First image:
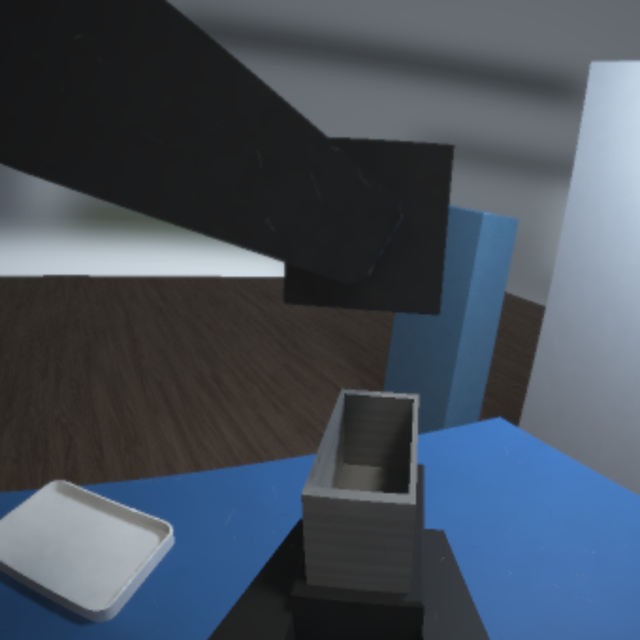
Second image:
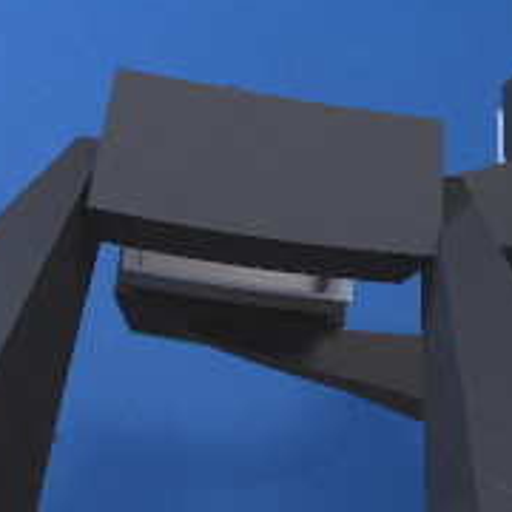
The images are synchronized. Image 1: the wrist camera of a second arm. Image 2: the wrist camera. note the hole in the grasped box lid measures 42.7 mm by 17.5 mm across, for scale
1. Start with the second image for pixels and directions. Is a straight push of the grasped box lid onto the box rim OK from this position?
Yes. It's lined up and straight, so push it straight on.
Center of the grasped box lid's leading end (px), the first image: (376, 278)
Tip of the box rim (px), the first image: (371, 435)
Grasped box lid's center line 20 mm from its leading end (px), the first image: (385, 157)
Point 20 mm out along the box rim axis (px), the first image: (375, 329)
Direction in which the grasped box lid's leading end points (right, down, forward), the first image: [-0.08, 0.97, 0.23]
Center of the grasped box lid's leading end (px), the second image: (257, 206)
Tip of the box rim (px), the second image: (242, 244)
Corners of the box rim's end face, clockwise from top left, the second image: (136, 182), (357, 216), (352, 301), (121, 268)
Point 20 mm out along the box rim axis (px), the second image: (252, 219)
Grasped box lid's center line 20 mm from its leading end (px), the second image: (273, 167)
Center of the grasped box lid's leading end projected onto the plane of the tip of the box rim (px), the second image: (241, 245)
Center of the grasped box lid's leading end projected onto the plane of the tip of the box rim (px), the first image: (369, 435)
